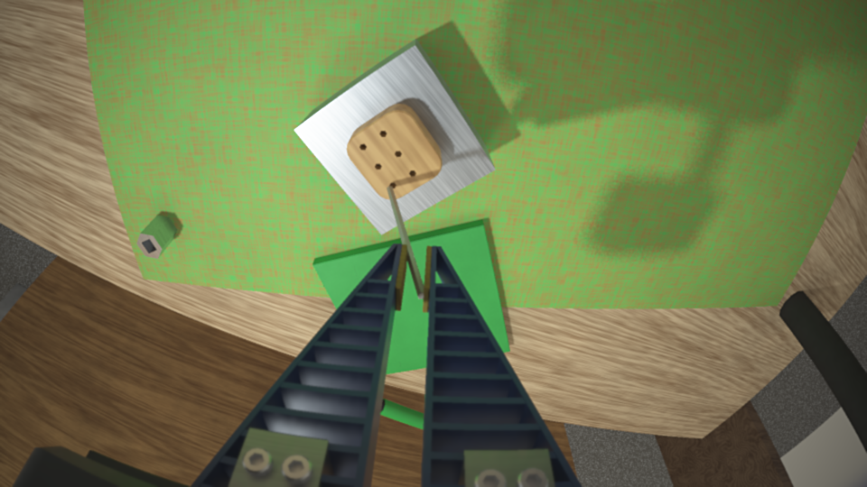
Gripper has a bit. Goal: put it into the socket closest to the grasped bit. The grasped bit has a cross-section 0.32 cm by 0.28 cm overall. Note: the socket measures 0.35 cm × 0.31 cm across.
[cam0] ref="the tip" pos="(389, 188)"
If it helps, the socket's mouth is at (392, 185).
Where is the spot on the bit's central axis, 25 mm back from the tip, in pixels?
(397, 214)

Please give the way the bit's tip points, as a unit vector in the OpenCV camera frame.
[-0.22, -0.55, 0.80]

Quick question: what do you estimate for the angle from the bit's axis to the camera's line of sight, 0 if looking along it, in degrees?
27.1°

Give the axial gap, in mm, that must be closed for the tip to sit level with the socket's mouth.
3.3 mm

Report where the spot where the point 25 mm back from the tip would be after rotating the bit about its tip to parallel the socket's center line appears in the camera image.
(385, 214)

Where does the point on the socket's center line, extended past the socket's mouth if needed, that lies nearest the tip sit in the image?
(392, 188)

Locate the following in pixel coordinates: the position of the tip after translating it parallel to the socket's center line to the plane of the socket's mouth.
(390, 185)

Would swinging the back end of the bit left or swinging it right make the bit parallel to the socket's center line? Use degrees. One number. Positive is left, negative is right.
11.2

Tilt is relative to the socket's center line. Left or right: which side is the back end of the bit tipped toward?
Right

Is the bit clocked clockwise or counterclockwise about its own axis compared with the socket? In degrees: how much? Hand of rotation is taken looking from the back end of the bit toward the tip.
Unclear from this view: probably between 32.0° clockwise and 8.0° counterclockwise. I'd look again from closer, or from another side.
